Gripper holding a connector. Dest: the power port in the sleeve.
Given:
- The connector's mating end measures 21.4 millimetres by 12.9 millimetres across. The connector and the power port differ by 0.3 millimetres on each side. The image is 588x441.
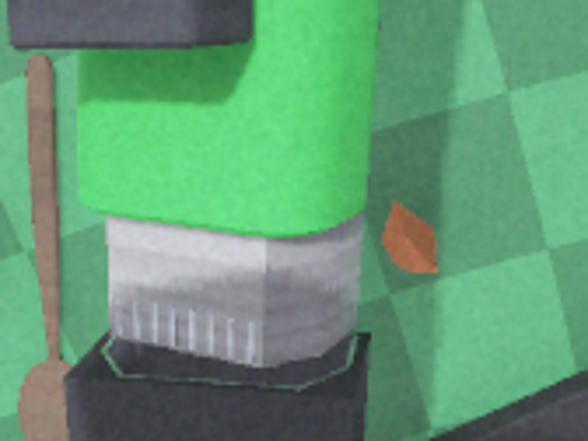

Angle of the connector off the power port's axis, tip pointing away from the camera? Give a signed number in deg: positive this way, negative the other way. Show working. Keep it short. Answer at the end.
If it were straight, the connector would be seen about 71° from end-on
It's seen about 70° from end-on
Its tail end leans 71 - 70 = 1° toward the camera, so its tip points away from the camera
Answer: 1
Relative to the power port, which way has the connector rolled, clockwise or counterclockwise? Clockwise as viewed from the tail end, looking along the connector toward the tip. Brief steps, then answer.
Across its tip, its midline runs from (120, 310) to (328, 352)
Matched to the power port, that would run from (106, 320) to (336, 340)
So it's rolled about 16° clockwise
Answer: clockwise
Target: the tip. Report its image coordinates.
(219, 330)
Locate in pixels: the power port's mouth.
(225, 352)
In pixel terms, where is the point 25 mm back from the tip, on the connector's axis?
(226, 50)
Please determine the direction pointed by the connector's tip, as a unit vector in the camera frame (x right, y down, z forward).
[-0.05, 0.88, 0.47]
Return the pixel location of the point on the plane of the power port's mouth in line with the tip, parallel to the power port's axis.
(219, 353)
